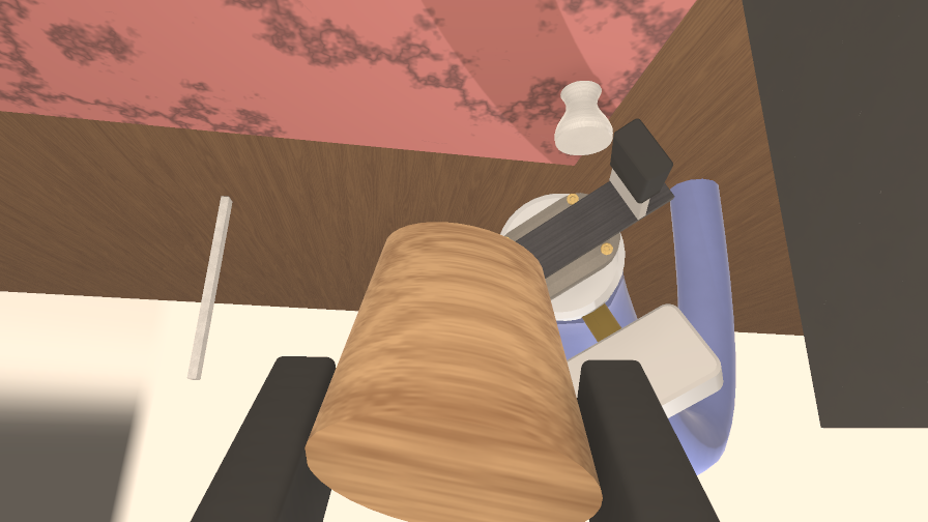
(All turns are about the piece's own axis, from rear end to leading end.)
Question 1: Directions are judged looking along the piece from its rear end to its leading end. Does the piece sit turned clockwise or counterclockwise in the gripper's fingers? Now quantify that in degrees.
Clockwise, 13°

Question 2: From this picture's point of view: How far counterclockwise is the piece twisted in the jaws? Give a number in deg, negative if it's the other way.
-13
